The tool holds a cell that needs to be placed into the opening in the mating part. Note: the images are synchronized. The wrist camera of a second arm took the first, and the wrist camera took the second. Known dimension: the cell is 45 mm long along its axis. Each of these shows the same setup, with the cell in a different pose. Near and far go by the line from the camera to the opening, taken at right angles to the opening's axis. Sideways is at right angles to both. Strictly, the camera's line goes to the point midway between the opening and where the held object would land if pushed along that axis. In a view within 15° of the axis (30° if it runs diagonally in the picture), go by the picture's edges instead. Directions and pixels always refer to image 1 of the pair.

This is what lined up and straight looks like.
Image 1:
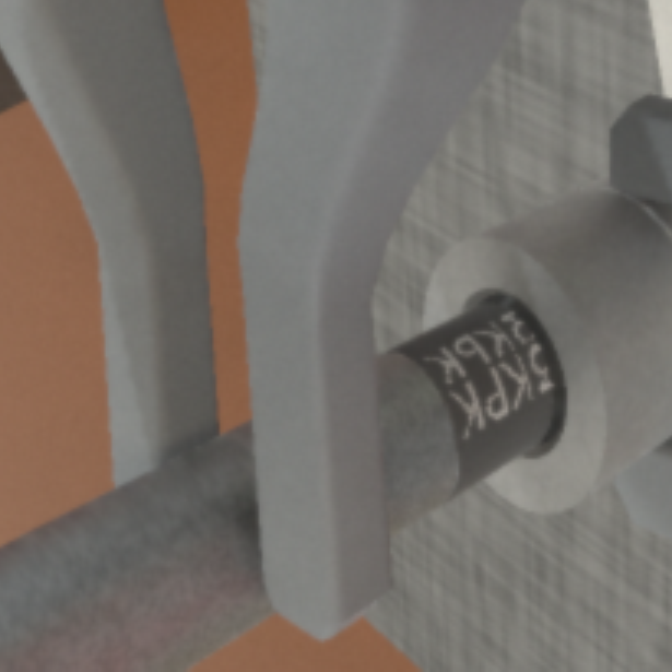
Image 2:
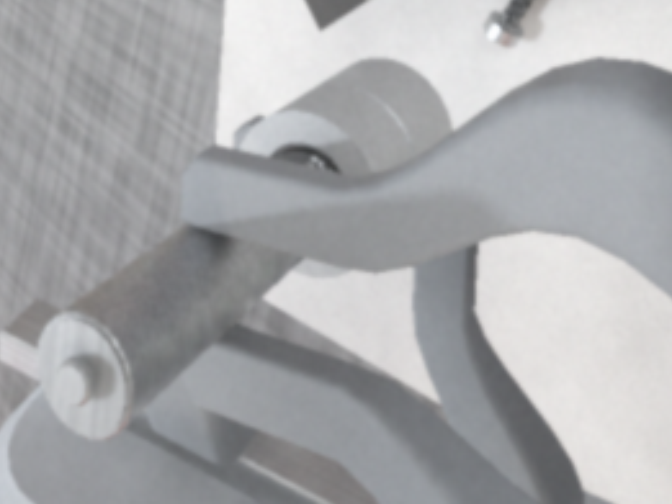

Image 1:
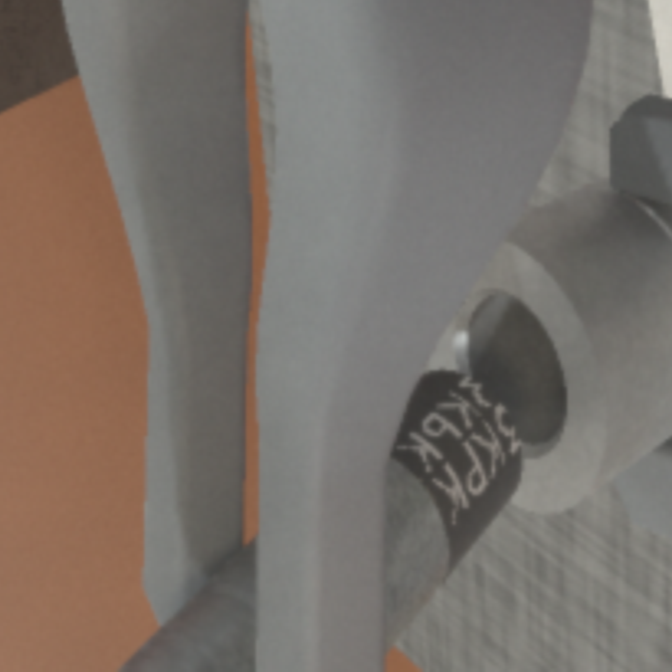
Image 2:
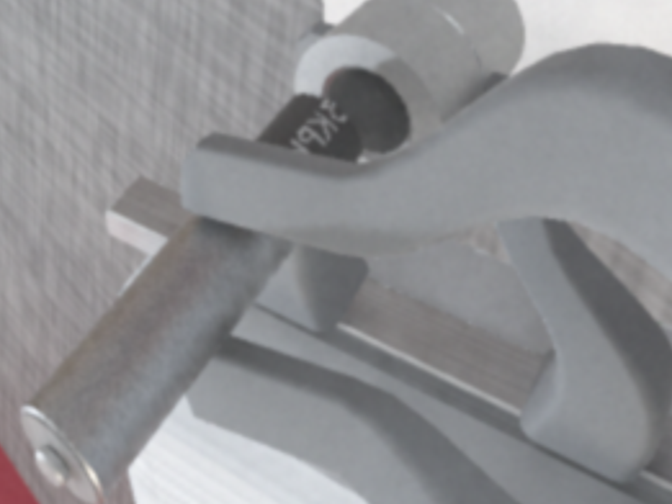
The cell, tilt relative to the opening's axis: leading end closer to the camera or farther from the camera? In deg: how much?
8.7° farther

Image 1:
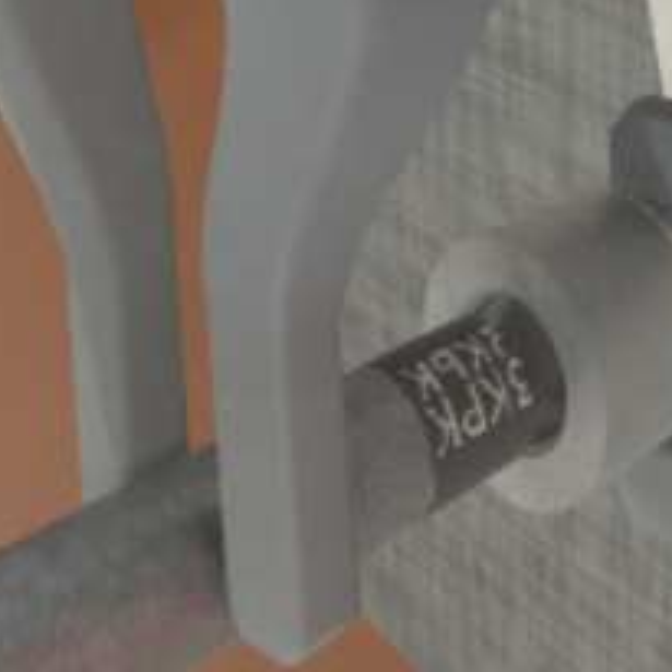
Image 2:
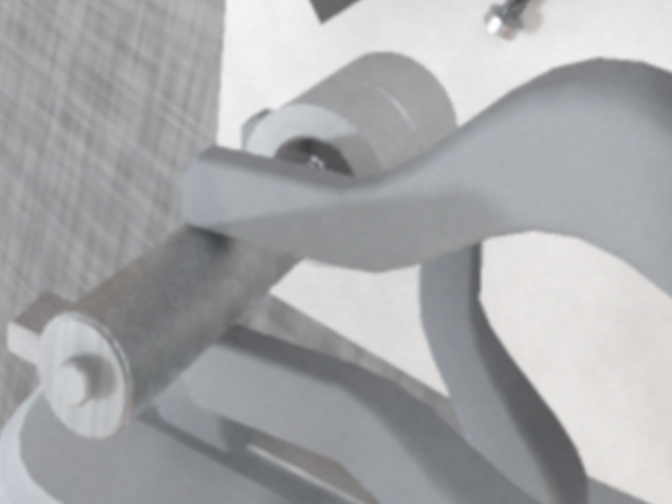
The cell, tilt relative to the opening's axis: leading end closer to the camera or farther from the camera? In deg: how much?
0.4° closer
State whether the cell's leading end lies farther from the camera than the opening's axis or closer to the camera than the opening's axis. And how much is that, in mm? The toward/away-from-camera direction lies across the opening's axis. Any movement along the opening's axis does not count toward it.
0.2 mm closer

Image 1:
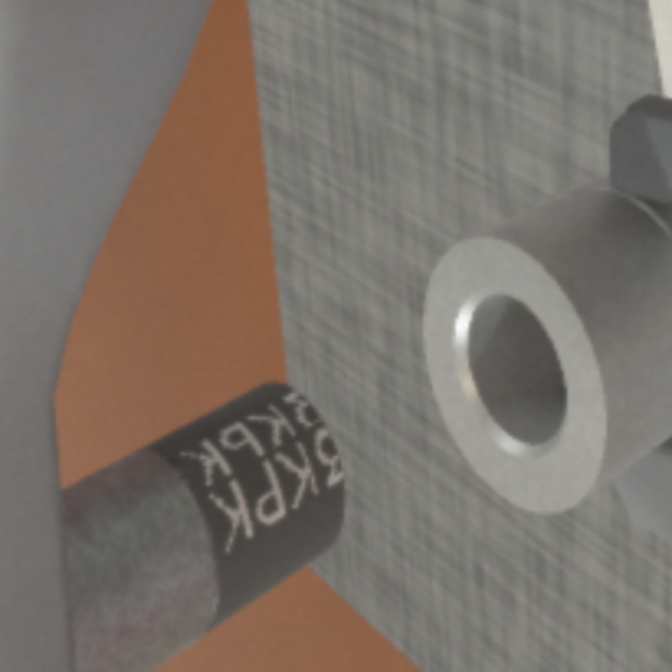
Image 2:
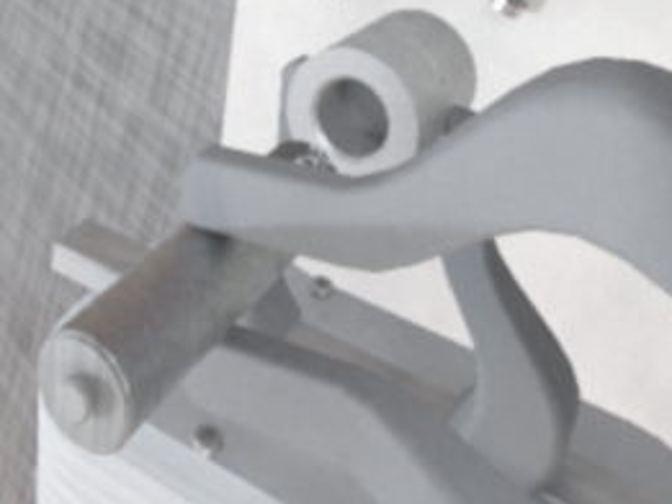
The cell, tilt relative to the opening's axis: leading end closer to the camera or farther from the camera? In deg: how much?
3.5° farther
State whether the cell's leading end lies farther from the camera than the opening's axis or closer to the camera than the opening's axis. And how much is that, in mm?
2.3 mm closer

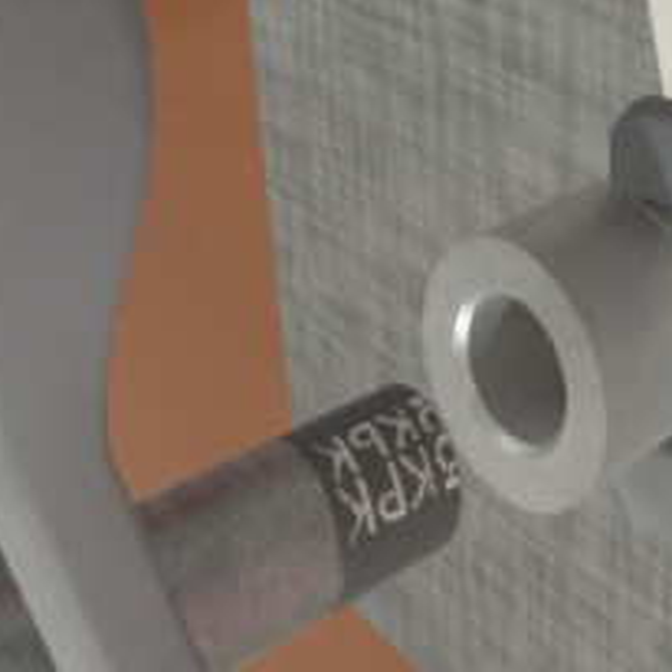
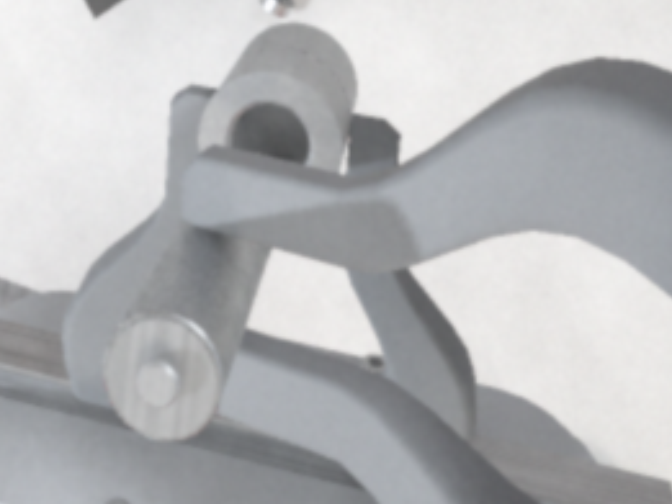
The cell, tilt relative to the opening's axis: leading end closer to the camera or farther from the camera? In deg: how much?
2.1° closer
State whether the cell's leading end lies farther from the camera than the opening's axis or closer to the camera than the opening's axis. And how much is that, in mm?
1.1 mm closer
